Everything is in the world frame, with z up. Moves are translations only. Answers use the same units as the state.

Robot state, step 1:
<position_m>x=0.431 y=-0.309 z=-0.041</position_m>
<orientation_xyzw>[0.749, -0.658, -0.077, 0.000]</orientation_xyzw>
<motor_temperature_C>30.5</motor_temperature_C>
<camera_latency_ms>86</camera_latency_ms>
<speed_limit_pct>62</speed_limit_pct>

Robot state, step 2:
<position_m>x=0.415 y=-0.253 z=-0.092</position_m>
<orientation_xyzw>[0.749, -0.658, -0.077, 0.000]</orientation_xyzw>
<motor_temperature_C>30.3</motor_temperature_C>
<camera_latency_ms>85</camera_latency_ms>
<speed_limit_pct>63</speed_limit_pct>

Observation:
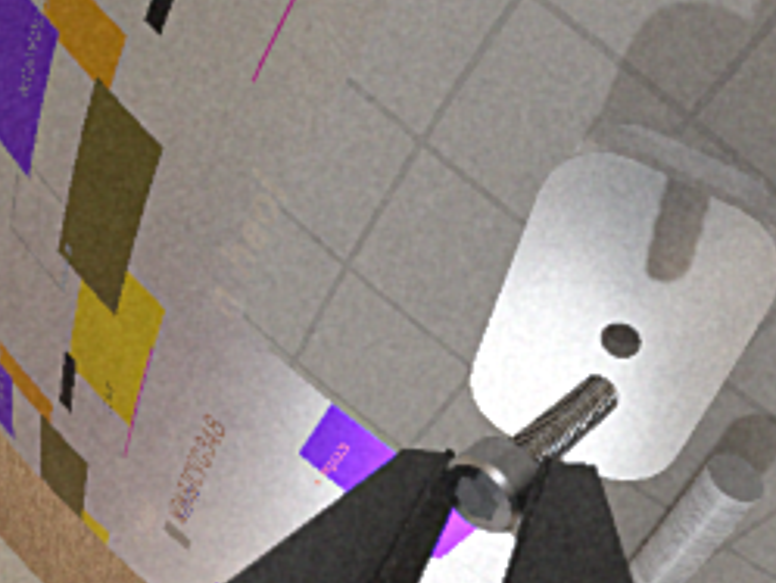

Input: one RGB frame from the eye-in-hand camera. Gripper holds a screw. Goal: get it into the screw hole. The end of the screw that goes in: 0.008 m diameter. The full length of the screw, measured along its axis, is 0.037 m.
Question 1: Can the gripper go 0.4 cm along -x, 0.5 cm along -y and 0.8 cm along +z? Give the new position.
x=0.411 y=-0.258 z=-0.084
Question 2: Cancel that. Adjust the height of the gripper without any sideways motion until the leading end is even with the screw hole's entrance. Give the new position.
x=0.415 y=-0.253 z=-0.110
